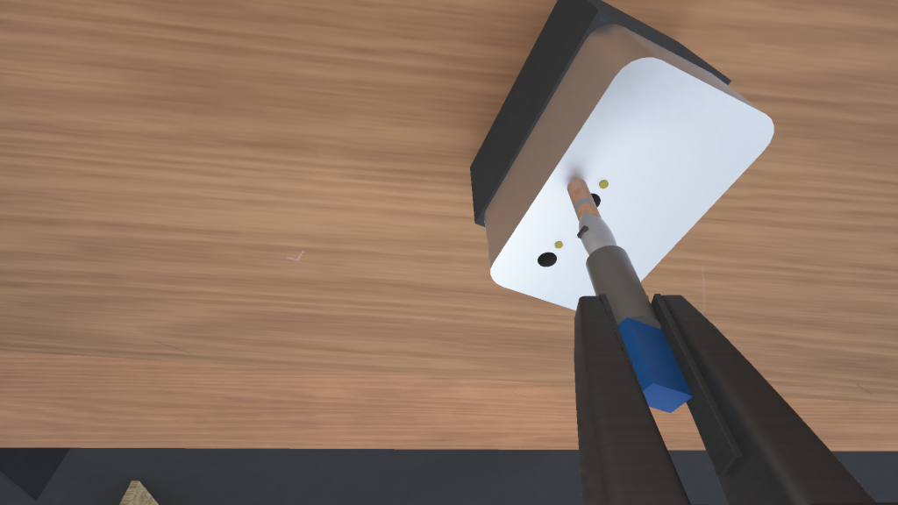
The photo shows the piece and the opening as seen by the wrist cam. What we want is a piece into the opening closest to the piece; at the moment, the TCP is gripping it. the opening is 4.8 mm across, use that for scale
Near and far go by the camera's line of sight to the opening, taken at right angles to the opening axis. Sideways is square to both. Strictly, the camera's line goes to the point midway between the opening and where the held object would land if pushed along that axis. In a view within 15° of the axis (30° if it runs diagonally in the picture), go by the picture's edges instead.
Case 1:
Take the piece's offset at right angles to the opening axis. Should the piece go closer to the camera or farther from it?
Farther
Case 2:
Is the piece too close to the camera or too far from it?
Too close
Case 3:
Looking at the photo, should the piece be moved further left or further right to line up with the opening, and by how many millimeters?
Further right, 1.2 mm
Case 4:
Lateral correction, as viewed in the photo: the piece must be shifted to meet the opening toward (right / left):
Right
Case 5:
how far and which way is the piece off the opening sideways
1.2 mm left
